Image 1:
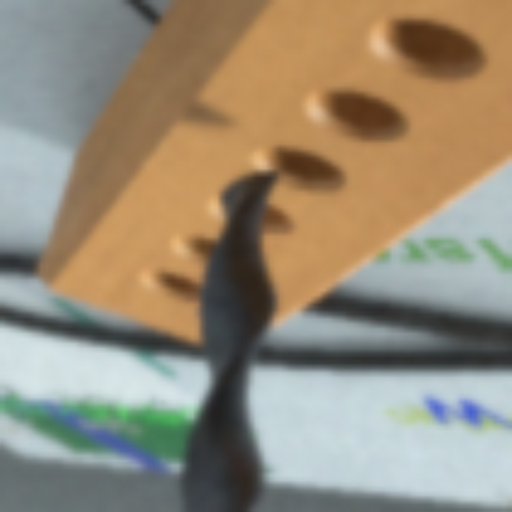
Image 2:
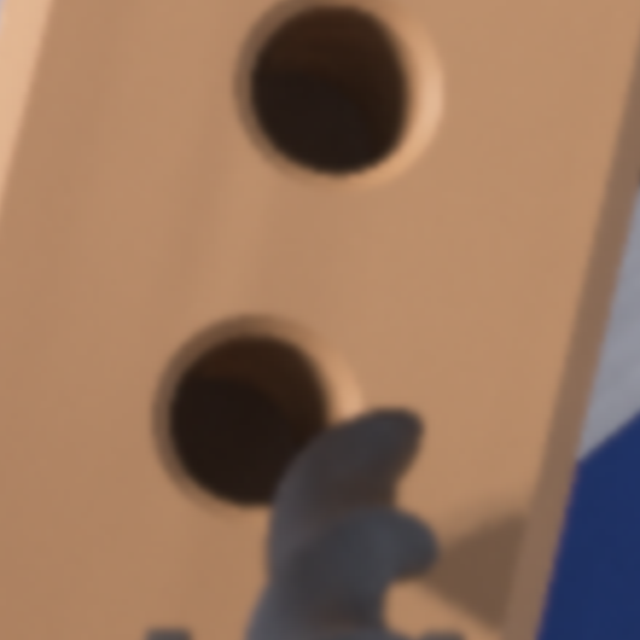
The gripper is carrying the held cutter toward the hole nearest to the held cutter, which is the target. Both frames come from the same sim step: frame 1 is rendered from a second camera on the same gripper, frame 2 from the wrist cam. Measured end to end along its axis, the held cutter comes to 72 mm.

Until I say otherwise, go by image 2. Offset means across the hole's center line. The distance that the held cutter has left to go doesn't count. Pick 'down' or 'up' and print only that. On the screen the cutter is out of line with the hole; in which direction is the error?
down
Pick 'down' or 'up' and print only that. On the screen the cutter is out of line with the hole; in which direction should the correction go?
up
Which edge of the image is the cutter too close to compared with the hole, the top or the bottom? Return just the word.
bottom
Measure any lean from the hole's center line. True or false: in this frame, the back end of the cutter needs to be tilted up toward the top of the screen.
True
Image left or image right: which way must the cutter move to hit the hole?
Image left
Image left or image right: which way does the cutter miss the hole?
Image right
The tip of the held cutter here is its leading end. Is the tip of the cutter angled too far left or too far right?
Too far right
